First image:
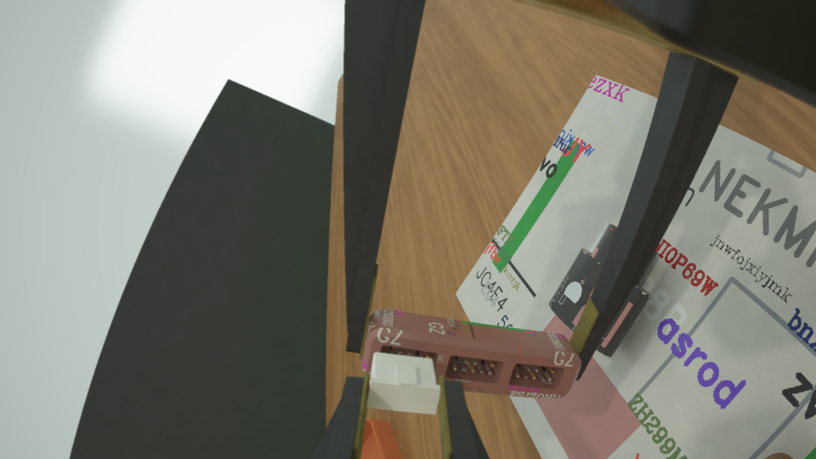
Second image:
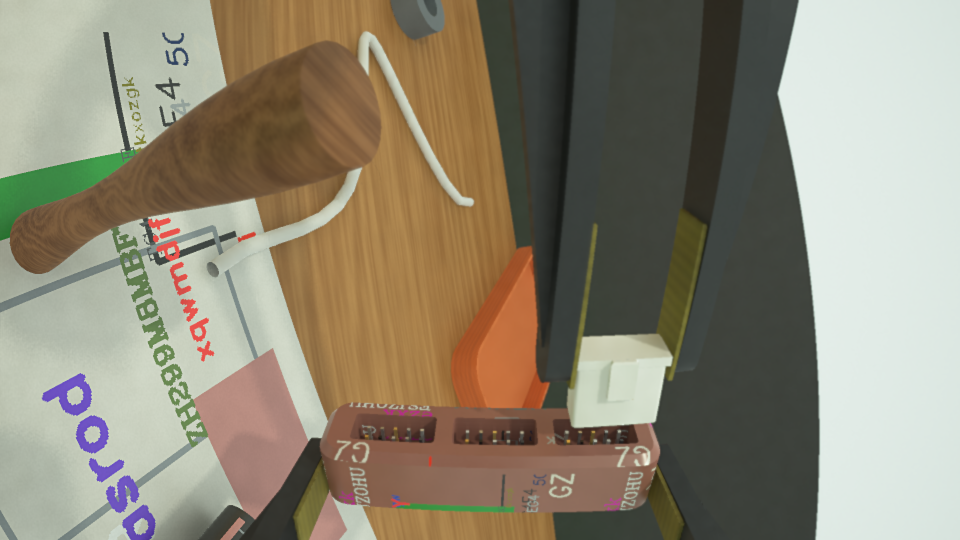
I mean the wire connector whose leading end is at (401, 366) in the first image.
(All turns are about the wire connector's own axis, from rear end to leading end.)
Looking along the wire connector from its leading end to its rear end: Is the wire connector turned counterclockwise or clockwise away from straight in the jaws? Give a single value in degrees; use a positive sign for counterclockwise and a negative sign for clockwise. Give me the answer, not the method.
7

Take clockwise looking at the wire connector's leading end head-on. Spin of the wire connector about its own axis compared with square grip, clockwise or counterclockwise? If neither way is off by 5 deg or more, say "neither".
Counterclockwise

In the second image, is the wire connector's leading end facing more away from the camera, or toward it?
Away

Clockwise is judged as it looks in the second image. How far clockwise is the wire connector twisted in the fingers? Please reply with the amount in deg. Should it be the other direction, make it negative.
7

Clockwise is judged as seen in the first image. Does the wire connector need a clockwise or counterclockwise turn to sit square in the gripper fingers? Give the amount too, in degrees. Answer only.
7 deg counterclockwise
